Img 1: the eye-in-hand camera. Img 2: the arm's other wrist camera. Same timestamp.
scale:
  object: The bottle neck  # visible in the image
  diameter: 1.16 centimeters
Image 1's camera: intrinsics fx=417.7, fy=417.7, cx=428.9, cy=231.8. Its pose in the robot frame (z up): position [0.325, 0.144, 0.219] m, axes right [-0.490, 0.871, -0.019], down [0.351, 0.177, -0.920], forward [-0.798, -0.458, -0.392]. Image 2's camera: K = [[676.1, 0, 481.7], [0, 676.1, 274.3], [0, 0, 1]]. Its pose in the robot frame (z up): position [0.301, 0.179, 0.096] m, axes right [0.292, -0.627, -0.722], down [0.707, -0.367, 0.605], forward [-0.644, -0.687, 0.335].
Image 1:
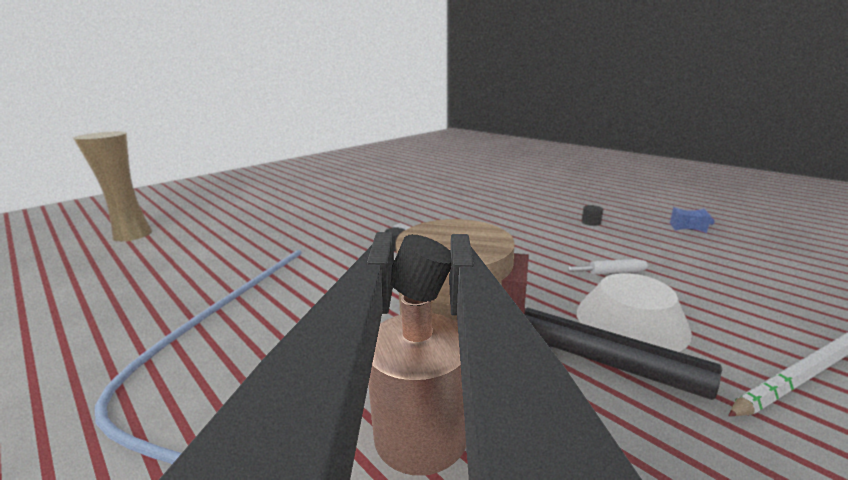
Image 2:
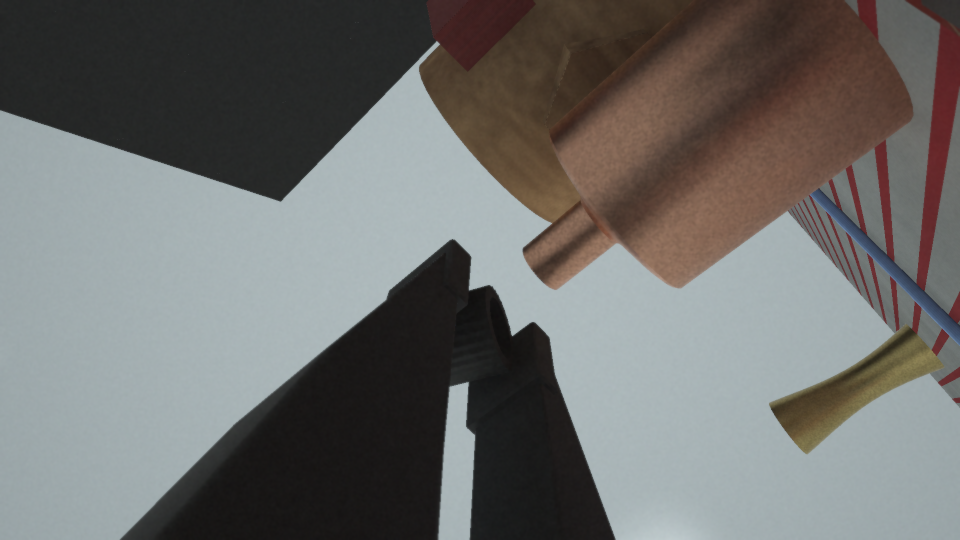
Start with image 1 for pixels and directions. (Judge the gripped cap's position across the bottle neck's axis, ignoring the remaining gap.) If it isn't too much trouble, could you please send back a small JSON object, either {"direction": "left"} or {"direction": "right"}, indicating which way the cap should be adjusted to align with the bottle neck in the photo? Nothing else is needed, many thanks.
{"direction": "right"}

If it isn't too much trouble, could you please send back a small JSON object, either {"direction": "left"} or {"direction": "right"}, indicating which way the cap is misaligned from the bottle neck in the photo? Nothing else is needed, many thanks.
{"direction": "left"}

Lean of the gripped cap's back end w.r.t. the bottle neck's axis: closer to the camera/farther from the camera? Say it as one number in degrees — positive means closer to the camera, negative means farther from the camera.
-1

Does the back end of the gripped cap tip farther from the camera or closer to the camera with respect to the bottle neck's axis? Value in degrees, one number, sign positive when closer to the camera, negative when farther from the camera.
-1

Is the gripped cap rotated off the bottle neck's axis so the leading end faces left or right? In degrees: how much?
left, 24 deg

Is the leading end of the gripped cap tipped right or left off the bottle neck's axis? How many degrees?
left, 24 deg

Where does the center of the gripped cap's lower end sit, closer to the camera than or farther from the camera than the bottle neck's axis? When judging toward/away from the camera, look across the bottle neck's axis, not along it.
closer

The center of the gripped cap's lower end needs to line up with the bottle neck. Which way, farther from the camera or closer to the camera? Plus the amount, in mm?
farther, 11 mm
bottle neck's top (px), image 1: (416, 297)
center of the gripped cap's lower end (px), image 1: (412, 285)
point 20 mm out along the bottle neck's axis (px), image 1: (414, 249)
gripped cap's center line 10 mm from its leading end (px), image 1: (424, 260)
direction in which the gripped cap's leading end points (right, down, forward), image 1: [-0.39, 0.86, 0.33]
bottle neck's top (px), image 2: (539, 268)
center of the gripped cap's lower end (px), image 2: (500, 327)
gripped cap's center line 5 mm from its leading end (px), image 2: (477, 333)
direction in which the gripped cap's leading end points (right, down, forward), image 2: [0.94, -0.27, -0.23]
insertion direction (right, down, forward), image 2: [0.72, -0.60, -0.34]
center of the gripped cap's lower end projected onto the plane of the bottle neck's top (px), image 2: (542, 294)
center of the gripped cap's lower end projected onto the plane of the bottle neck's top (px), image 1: (413, 314)
